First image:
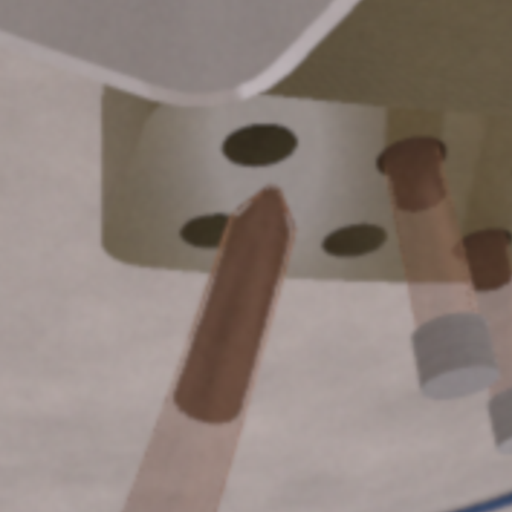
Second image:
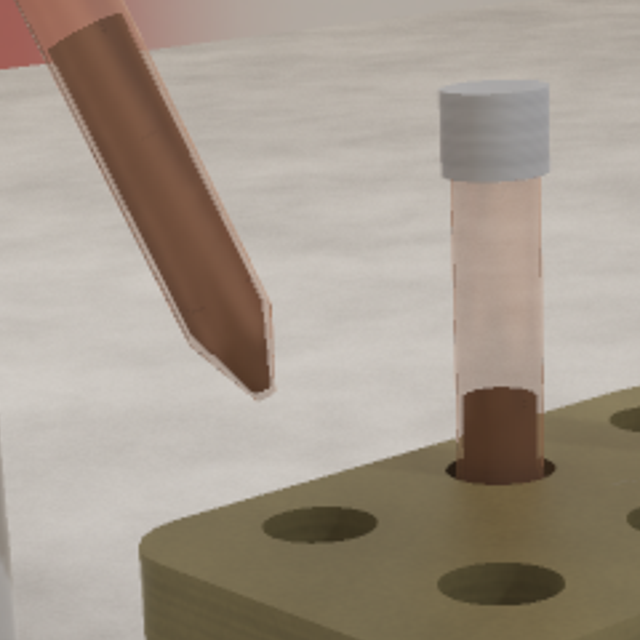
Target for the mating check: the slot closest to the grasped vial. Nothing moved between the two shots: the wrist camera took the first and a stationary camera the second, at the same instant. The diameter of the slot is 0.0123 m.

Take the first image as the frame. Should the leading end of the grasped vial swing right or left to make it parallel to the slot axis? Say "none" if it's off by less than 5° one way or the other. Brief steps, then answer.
Leading end at (273, 189)
50 mm back along its center line: (191, 451)
If it were straight, that would be at (309, 505)
The difference has a component of 108.0 px left
At about 8.53 px/mm, that's 108.0 / 8.53 = 12.7 mm
Its rear end leans asin(12.7 / 50) = 15° that way, so its leading end points right
So: Left

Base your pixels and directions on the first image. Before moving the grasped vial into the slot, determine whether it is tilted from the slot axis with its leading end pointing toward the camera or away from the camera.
Away

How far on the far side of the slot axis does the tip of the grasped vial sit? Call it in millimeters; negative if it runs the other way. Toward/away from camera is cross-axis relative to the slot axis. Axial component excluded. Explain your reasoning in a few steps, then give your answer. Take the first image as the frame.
The first image: leading end at (273, 189), slot at (259, 145)
The second image: leading end at (265, 395), slot at (319, 524)
Let g be the gap along the axis, d the offset away from the first image's camera, and s the offset to the right in the first image
s ≈ 1.3 mm
In the first image it looks 6.8 mm out along the axis: 0.81 g + 0.59 d = 6.8
In the second image it looks -5.2 mm across the axis (right is positive): 0.88 d + 0.48 s = -5.2
Solving: g = 13.2 mm, d = -6.6 mm
So: -6.6

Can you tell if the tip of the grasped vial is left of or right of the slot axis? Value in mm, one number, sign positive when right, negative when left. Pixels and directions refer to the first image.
1.3

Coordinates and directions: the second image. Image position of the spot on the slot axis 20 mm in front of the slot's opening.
(311, 340)

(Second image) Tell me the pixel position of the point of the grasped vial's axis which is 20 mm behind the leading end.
(182, 229)

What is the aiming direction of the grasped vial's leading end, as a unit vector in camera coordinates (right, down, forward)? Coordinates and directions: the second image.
[0.44, 0.84, 0.33]

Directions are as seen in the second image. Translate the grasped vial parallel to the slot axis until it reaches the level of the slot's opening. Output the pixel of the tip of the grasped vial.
(271, 514)

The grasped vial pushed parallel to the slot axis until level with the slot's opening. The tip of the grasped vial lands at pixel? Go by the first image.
(265, 120)

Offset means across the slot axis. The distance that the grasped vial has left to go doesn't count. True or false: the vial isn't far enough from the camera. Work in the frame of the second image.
False

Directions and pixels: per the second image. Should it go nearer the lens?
Yes
